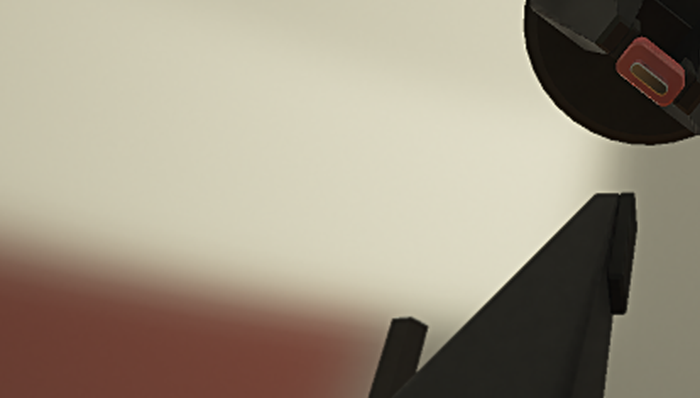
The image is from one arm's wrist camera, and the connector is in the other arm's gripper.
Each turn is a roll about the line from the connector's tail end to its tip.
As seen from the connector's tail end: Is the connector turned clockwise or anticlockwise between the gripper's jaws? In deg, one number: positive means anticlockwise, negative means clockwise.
0
